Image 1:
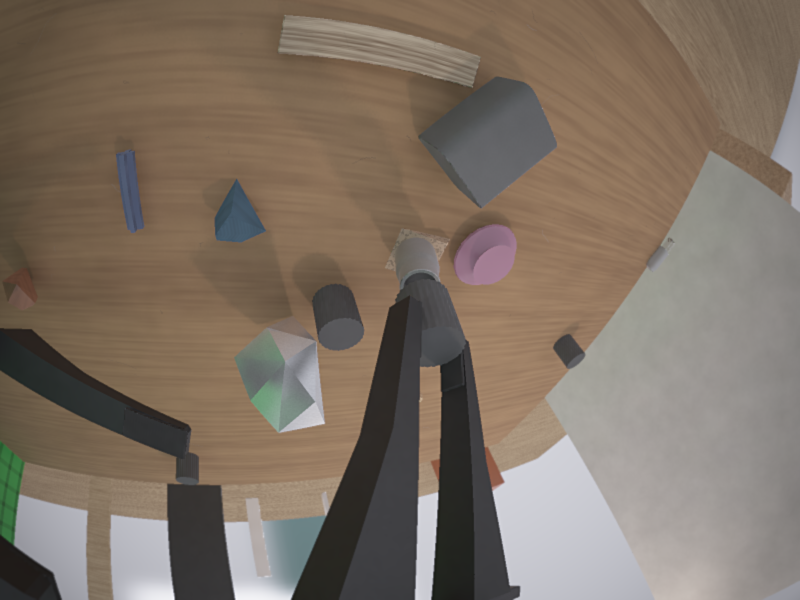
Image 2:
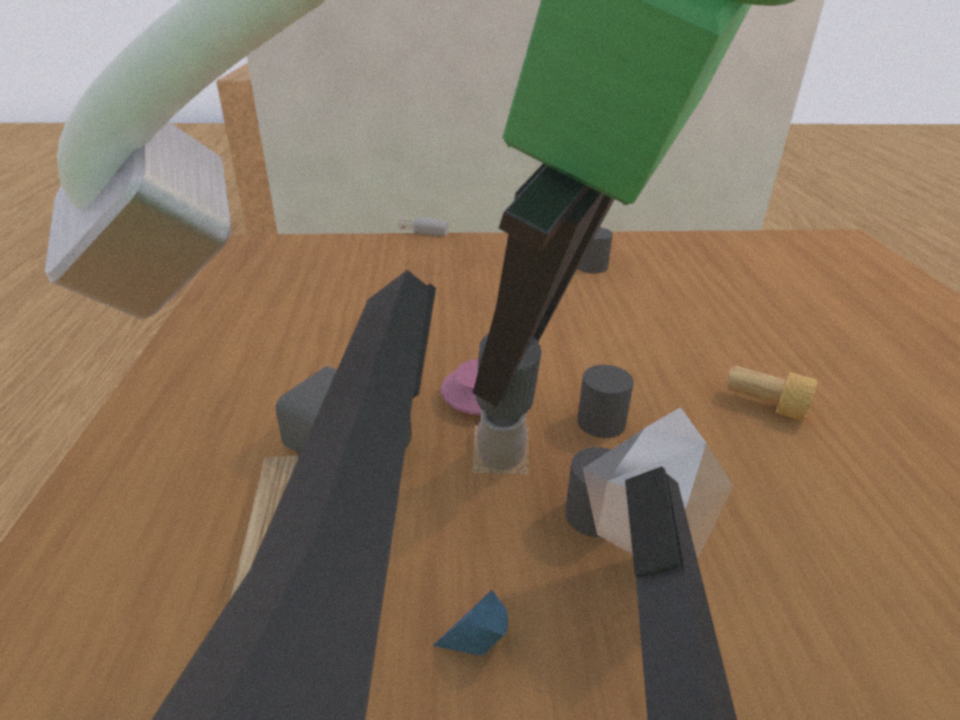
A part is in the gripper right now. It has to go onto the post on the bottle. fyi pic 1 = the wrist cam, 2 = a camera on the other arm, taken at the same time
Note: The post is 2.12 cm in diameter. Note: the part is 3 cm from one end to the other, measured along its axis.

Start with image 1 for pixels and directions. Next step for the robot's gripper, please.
Swing the part's rear end 4.6° left and 6.2° towards the camera, pivoting on its leading end. Then slide it straight on.
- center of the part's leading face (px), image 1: (422, 300)
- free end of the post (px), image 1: (420, 287)
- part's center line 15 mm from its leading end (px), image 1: (428, 322)
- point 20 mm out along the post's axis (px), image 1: (424, 311)
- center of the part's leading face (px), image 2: (504, 397)
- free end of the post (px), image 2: (503, 411)
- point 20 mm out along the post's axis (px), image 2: (504, 385)
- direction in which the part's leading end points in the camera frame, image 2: [-0.06, 0.73, 0.68]
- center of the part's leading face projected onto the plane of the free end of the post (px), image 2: (503, 412)
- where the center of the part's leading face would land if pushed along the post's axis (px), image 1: (420, 287)
